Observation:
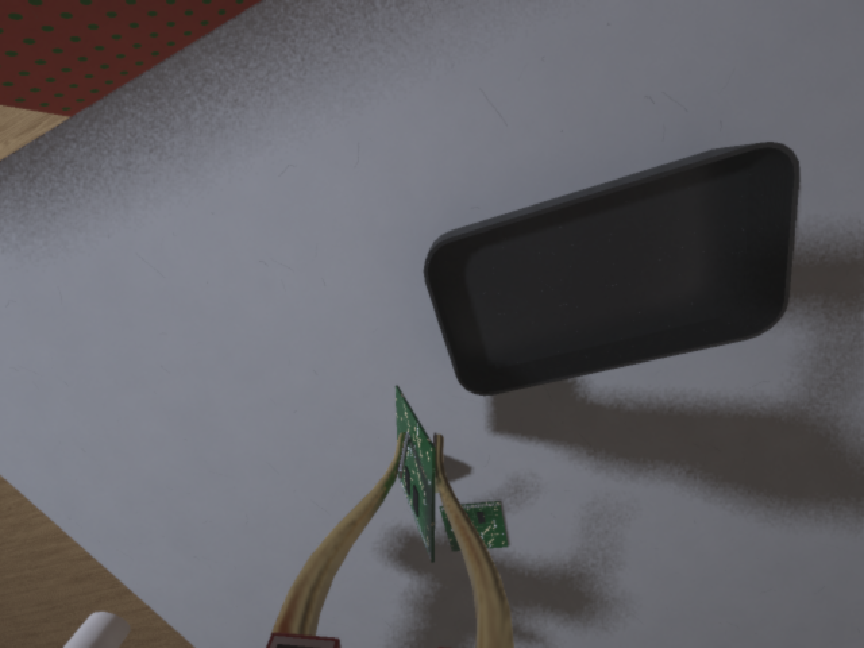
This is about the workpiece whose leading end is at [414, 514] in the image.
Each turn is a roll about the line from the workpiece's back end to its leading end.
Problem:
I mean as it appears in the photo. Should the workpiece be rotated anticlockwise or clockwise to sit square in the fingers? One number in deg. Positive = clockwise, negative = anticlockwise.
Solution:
24.6

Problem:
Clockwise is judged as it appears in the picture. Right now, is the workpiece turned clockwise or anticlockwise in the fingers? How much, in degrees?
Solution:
anticlockwise, 24.6 degrees
